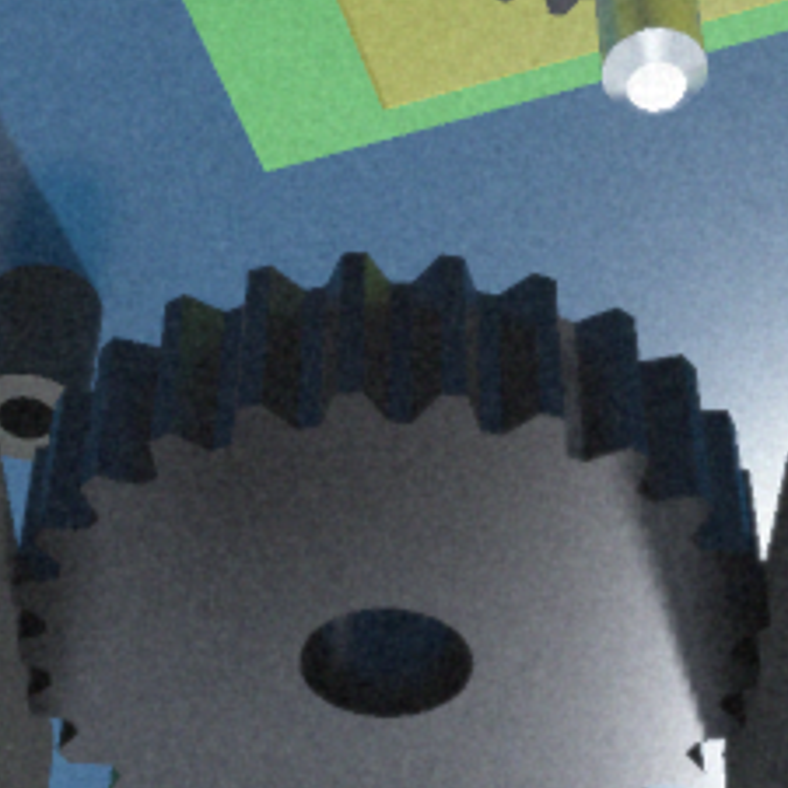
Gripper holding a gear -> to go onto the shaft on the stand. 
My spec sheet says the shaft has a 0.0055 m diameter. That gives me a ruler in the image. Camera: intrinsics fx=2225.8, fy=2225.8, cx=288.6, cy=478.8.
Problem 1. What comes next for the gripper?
Shift the gear 1.41 cm right and 0.32 cm toward the camera. Then push it straight on.
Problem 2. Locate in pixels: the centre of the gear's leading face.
(387, 525)
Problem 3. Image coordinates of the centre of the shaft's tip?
(656, 86)
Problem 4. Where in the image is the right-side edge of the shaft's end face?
(685, 84)
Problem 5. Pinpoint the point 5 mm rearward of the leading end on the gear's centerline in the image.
(386, 609)
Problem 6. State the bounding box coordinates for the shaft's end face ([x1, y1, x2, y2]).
[628, 63, 685, 109]
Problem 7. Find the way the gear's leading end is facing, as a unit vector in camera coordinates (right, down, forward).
[0.04, -0.73, 0.69]
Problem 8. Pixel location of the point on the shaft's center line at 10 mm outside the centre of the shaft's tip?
(671, 210)
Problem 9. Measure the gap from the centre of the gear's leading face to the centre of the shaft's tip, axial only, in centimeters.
2.70 cm
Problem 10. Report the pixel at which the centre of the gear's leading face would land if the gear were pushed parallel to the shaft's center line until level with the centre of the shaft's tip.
(392, 154)
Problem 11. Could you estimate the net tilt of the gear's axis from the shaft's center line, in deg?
0°
